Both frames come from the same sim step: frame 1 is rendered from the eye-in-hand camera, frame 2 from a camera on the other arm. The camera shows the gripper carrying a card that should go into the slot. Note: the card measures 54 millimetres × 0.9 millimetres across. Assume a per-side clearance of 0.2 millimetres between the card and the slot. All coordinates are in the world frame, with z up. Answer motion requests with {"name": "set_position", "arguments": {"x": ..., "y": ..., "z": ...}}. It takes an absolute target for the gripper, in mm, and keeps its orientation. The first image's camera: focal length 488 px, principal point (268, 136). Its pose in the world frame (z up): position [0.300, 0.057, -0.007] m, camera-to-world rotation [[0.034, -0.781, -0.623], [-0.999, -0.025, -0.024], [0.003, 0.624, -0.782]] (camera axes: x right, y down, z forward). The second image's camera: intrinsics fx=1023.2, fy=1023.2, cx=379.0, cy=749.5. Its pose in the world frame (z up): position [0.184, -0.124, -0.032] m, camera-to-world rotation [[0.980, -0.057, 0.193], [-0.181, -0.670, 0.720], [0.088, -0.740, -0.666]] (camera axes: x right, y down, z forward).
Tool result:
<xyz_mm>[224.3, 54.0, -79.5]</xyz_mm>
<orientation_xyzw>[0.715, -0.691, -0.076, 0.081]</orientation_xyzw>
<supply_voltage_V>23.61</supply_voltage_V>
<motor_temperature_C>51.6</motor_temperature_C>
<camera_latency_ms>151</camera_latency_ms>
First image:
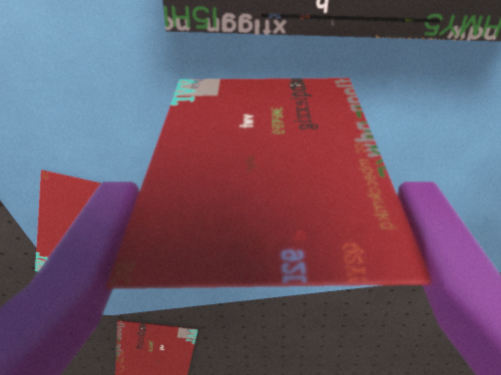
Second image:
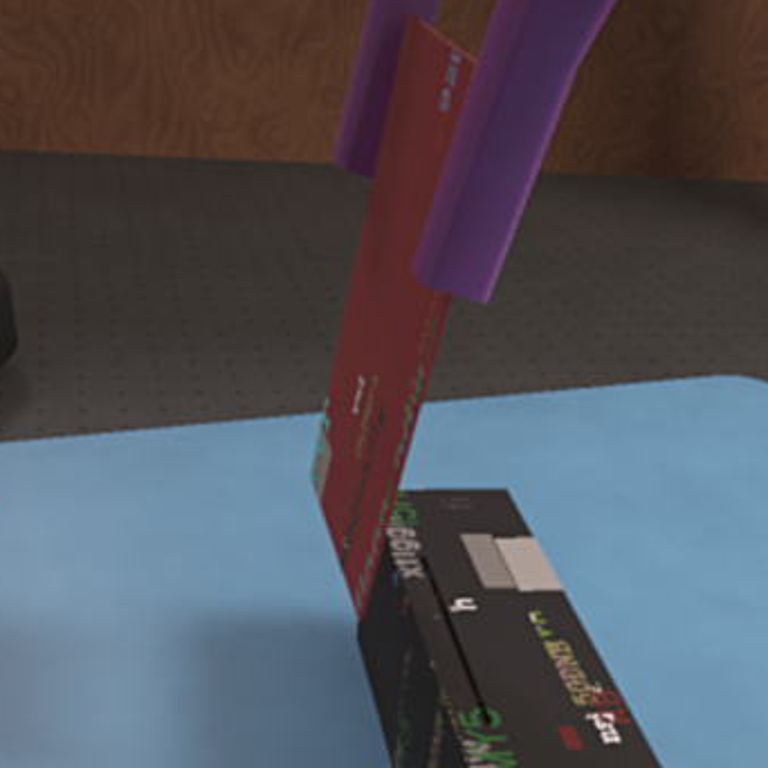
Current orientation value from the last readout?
[0.715, -0.691, -0.076, 0.081]
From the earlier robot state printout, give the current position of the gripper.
[224.3, 54.0, -79.5]
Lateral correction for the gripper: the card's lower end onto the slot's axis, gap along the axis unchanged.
{"name": "set_position", "arguments": {"x": 243.8, "y": 28.5, "z": -79.5}}
